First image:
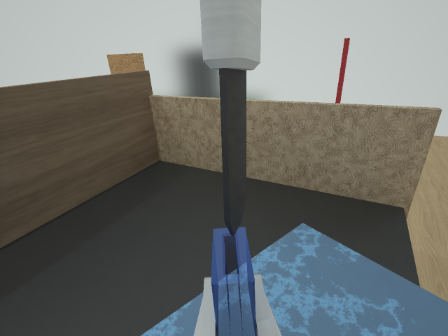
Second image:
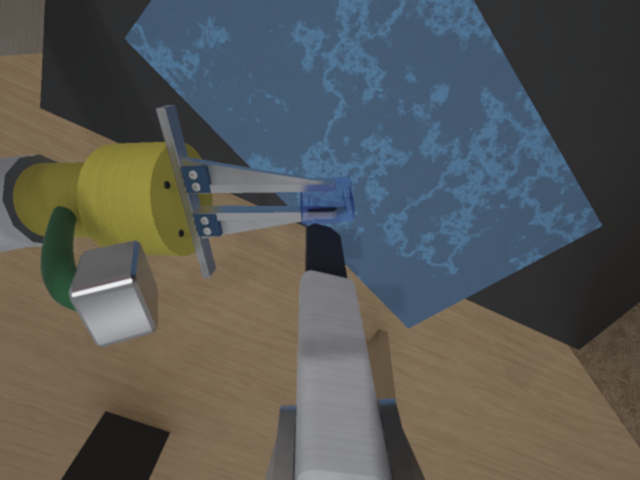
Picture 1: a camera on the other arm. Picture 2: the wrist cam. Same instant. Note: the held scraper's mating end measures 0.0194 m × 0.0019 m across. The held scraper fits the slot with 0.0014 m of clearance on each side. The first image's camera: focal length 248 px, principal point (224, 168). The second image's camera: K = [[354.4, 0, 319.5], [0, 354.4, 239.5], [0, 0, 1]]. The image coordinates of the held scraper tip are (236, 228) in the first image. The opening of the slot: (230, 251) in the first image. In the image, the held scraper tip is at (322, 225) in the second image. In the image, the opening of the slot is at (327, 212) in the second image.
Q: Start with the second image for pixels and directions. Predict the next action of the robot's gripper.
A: Swing the held scraper's back end 2.1 degrees to the near side, pivoting on its leading end. Roll it 20.9 degrees counterclockwise, as seen from its back end. Shift the held scraper 3.5 mm right and 2.6 mm to the near side. Then slide it straight in.
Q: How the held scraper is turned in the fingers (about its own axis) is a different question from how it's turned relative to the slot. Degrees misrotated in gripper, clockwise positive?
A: +20.9°
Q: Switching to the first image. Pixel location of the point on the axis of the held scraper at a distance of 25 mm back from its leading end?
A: (235, 159)
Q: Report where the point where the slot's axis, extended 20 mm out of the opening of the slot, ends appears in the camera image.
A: (227, 204)
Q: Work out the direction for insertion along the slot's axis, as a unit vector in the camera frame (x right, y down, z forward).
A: [0.07, 0.94, 0.34]
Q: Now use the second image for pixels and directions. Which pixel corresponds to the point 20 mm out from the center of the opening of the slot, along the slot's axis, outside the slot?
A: (328, 227)
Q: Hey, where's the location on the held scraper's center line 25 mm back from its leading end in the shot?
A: (324, 249)
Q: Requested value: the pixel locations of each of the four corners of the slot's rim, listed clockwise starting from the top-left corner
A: (308, 209), (346, 207), (346, 214), (309, 216)
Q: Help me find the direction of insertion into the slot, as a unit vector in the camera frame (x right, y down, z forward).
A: [-0.02, -0.48, 0.88]
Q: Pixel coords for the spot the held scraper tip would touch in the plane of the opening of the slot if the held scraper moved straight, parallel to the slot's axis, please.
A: (321, 216)
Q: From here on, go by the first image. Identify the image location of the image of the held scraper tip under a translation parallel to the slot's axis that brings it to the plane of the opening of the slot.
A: (238, 256)
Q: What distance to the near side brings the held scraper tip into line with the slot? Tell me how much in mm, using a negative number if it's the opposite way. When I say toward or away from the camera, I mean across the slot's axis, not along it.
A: -3.5
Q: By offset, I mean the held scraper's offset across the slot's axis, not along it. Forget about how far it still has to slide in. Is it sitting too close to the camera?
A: Yes
